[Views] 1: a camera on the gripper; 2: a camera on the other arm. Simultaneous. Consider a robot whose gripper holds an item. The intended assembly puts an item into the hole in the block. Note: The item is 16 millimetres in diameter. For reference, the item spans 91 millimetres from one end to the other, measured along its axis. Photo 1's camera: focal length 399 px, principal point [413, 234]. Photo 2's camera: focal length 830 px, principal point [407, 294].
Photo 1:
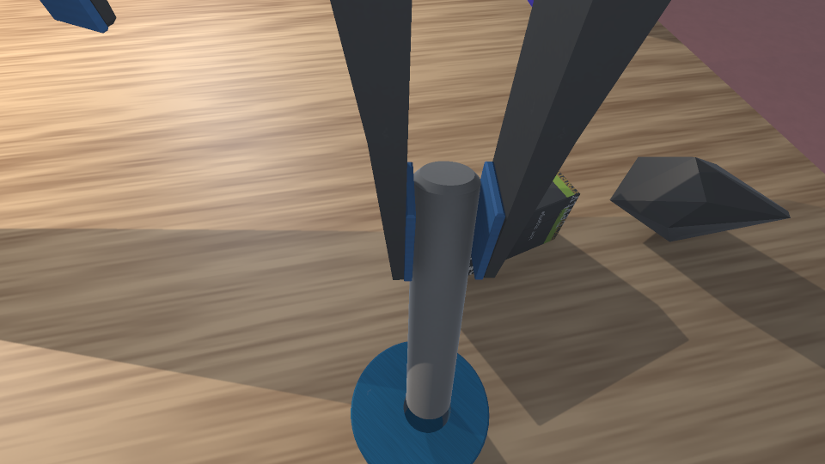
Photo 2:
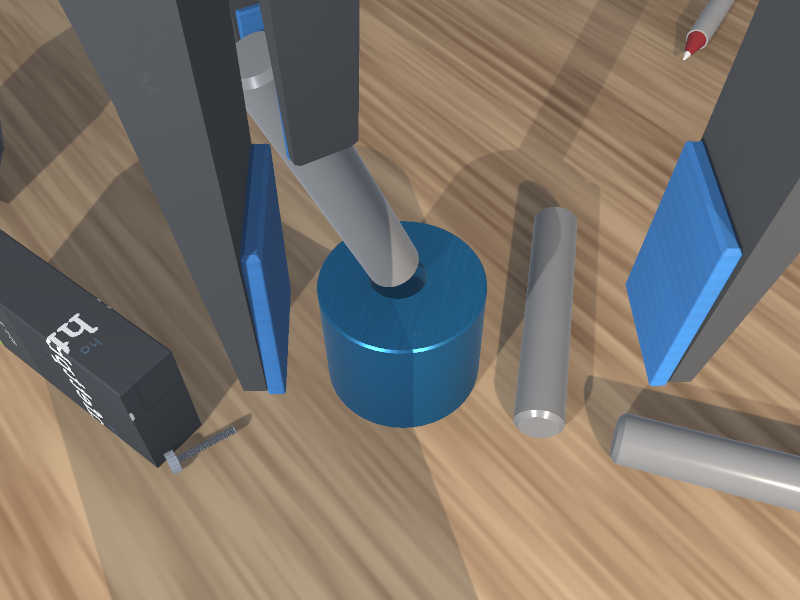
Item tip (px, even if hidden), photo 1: [428, 400]
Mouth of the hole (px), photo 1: [427, 406]
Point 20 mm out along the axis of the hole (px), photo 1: [430, 393]
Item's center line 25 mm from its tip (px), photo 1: [431, 356]
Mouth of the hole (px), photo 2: [397, 275]
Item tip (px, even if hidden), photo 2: [394, 265]
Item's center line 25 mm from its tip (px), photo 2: [365, 221]
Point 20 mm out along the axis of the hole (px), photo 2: [396, 231]
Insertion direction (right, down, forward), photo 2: [0.01, 0.62, 0.79]
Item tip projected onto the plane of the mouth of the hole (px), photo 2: [395, 277]
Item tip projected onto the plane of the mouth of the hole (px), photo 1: [427, 404]
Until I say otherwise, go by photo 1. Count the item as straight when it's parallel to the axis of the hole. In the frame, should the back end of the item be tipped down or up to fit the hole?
down
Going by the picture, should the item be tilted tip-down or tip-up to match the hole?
tip-up
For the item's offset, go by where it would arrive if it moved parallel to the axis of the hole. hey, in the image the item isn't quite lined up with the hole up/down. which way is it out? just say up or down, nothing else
up
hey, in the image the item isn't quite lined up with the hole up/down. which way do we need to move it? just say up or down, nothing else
down
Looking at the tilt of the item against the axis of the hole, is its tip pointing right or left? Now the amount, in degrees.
0°
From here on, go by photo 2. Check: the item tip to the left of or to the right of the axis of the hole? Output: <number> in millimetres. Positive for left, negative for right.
0.8
